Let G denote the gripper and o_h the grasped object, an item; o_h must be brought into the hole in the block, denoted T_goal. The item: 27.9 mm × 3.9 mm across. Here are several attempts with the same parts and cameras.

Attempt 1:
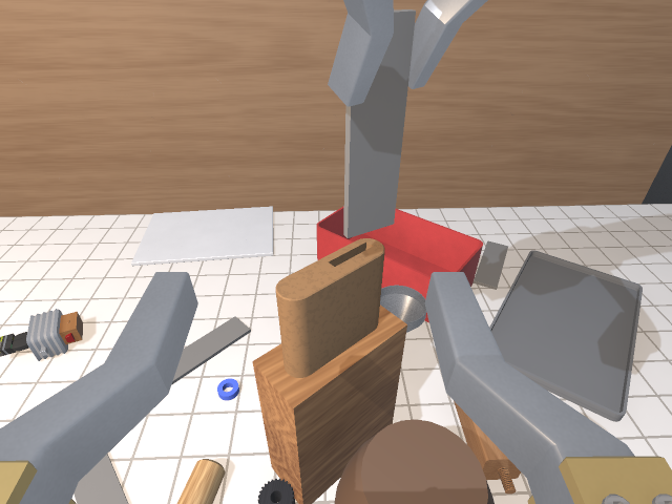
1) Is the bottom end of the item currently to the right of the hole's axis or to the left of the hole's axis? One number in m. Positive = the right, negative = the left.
0.0090
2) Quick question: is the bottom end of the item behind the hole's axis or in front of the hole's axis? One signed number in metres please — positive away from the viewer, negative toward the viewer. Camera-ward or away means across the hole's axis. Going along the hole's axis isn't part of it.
-0.0088
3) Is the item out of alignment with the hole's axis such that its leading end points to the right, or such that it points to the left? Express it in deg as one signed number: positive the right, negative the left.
0
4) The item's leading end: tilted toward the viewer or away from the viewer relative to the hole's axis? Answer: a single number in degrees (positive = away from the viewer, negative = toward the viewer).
0

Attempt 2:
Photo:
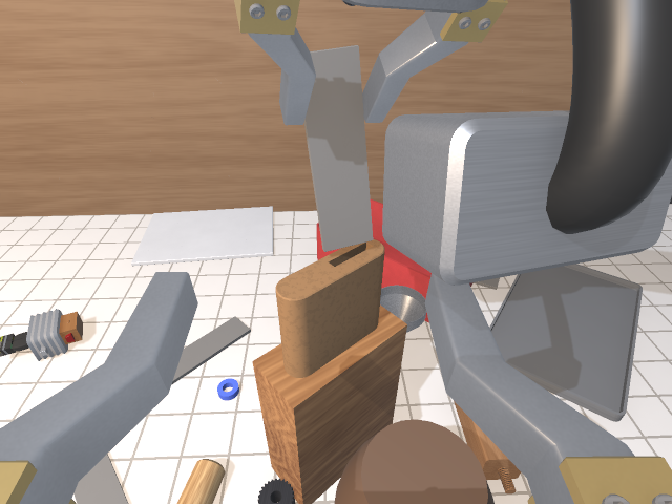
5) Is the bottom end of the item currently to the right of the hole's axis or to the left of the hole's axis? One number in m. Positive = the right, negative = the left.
-0.0019
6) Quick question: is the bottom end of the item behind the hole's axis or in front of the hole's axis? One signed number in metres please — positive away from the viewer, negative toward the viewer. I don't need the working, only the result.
-0.0022
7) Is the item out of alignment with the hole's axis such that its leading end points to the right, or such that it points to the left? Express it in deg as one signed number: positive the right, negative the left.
7
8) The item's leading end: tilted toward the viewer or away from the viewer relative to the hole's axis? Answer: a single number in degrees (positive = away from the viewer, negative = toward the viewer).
-6

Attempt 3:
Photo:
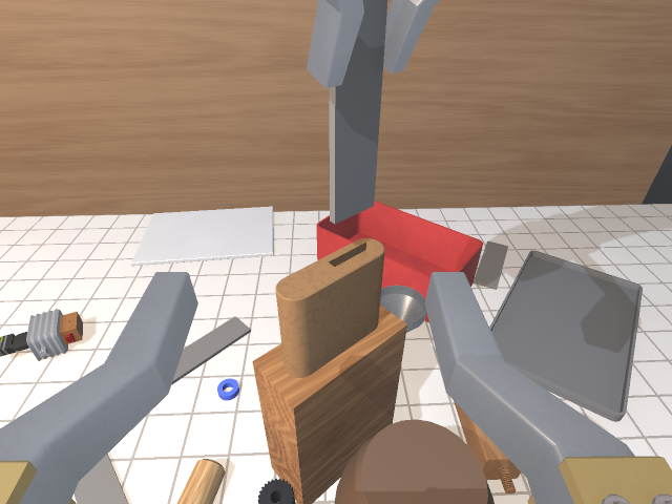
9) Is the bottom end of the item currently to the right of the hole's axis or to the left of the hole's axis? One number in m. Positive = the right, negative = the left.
0.0000
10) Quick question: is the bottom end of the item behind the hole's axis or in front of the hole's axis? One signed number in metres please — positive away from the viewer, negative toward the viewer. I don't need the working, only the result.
0.0000
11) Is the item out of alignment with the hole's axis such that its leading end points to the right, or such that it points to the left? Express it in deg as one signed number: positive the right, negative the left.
0
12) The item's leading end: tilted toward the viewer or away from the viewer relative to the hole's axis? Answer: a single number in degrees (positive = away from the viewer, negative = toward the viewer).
0

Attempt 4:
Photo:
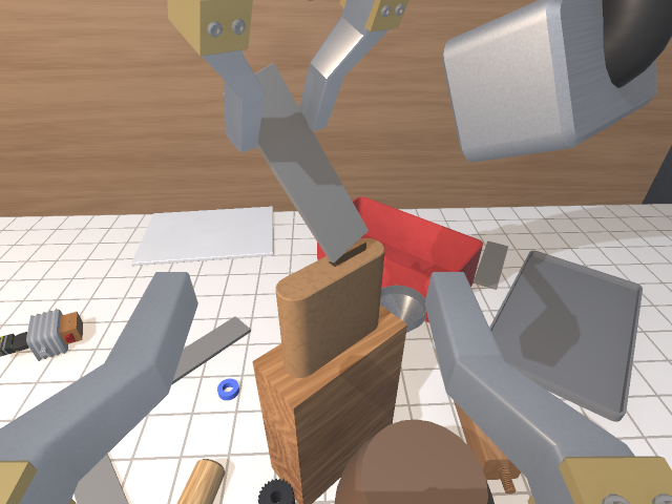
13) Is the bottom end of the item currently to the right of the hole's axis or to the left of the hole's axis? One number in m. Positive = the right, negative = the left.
-0.0009
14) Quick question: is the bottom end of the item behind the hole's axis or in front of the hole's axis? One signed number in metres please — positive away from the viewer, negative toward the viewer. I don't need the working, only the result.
-0.0040
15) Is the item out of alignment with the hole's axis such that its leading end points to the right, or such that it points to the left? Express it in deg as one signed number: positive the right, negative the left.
29
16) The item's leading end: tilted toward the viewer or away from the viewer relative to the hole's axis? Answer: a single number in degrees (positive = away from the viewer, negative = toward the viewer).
-7

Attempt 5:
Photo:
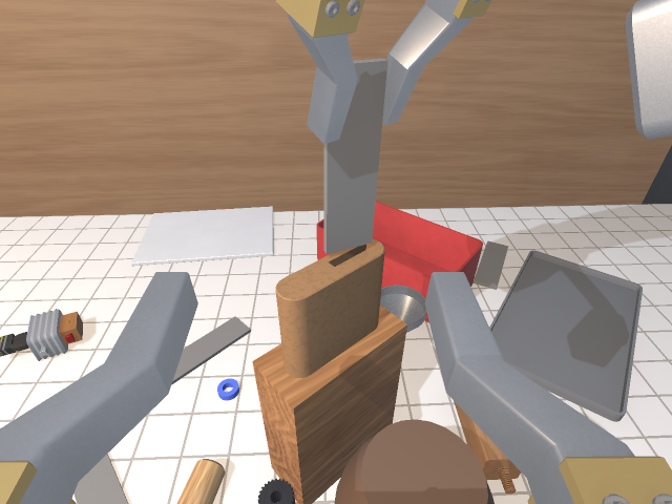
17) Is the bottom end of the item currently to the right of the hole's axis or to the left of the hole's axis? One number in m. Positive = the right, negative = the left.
-0.0018
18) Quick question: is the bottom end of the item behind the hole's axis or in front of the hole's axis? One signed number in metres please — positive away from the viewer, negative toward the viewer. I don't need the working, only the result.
0.0018
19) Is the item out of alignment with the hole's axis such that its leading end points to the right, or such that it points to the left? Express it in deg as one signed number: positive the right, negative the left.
-1
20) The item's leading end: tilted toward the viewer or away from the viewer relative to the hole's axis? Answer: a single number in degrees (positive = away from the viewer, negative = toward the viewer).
1
